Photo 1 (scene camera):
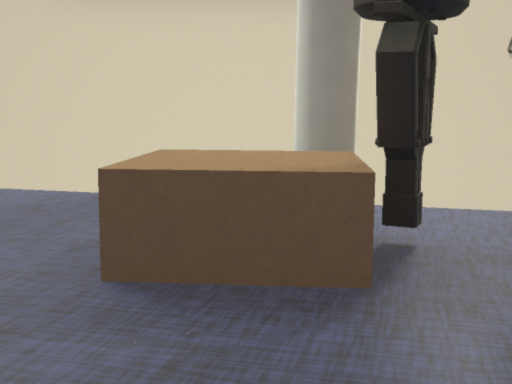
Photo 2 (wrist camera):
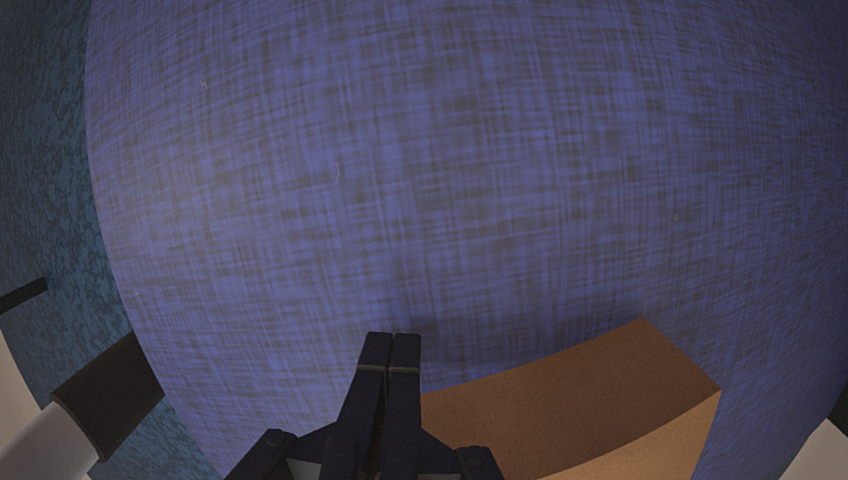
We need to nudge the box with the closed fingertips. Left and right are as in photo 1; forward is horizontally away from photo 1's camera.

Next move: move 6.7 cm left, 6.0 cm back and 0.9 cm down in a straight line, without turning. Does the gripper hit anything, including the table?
Yes.
